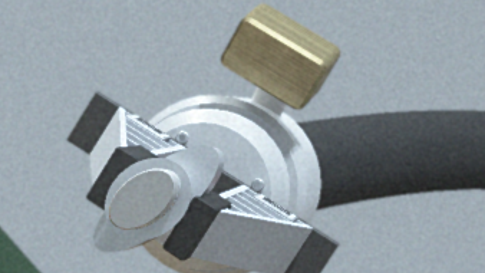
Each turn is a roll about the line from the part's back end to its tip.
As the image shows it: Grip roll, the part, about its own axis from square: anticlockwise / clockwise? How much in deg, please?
clockwise, 18.3°
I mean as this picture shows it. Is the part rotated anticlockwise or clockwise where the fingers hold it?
clockwise
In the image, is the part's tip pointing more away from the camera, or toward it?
toward
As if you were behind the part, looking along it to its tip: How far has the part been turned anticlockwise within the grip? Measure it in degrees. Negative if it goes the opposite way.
18.3
